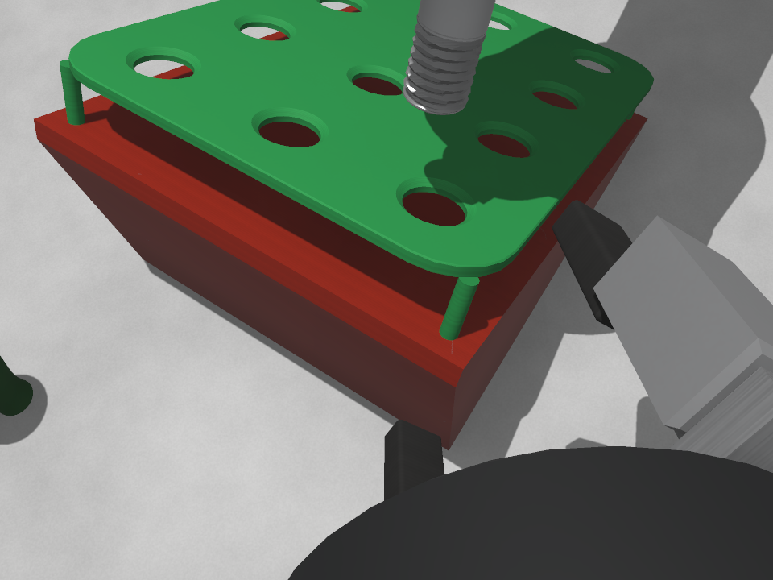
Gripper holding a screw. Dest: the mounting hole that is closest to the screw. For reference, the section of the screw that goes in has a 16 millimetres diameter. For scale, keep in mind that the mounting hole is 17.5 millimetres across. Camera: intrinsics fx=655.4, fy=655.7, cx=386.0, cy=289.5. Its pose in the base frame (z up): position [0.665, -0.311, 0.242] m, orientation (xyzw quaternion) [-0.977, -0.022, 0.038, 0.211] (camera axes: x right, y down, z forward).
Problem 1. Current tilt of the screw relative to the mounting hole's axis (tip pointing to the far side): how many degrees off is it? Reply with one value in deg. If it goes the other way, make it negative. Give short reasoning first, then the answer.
If it were straight, the screw would be seen about 66° from end-on
It's seen about 60° from end-on
Its rear end leans 66 - 60 = 6° to the near side, so its tip points to the far side
Answer: 6
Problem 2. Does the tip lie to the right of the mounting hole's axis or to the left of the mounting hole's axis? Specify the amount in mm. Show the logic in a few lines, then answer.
Tip at (434,97), mounting hole at (436,200)
Gap along the axis ≈ 25.1 mm
Pushed straight in, it lands at (411,185)
Its miss has a component of 28.4 px left
Scale that way ≈ 3.82 px/mm
Offset = 28.4 / 3.82 = 7.4 mm
Answer: Left, 7.4 mm
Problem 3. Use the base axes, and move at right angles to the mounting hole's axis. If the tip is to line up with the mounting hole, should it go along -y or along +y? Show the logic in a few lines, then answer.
Move right ≈ 7.4 mm, along [0.97, -0.20, -0.16]
Move to the far side ≈ -3.9 mm, along [0.11, 0.89, -0.43]
y: 7.4 × -0.2 + -3.9 × 0.89 = -5.0 mm
Answer: -y
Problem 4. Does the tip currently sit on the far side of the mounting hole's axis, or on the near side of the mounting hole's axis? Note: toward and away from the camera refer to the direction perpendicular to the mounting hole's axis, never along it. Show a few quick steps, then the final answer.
Tip at (434,97), mounting hole at (436,200)
Gap along the axis ≈ 25.1 mm
Pushed straight in, it lands at (411,185)
Its miss has a component of 8.0 px to the far side
Scale that way ≈ 2.07 px/mm
Offset = 8.0 / 2.07 = 3.9 mm
Answer: Far side
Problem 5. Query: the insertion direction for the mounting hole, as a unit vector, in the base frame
[-0.23, -0.40, -0.89]
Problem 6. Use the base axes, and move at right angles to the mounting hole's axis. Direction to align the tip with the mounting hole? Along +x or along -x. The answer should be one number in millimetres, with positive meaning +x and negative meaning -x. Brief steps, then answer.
Move right ≈ 7.4 mm, along [0.97, -0.20, -0.16]
Move to the far side ≈ -3.9 mm, along [0.11, 0.89, -0.43]
x: 7.4 × 0.97 + -3.9 × 0.11 = 6.7 mm
Answer: 6.7
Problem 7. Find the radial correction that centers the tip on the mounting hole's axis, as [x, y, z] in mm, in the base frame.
[6.8, -4.9, 0.5]
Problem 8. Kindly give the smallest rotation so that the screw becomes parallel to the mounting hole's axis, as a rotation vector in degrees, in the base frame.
[-5, 2, 0]
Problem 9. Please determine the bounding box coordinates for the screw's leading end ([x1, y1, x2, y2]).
[404, 81, 463, 115]
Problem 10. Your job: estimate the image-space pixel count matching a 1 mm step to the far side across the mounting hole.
2.1
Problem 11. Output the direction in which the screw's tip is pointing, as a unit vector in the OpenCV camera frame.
[-0.16, 0.67, 0.73]
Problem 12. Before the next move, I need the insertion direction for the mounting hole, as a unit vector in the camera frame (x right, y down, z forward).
[-0.19, 0.73, 0.66]
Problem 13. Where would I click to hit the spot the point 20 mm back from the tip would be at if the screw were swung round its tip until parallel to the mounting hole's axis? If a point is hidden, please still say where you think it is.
(456,13)
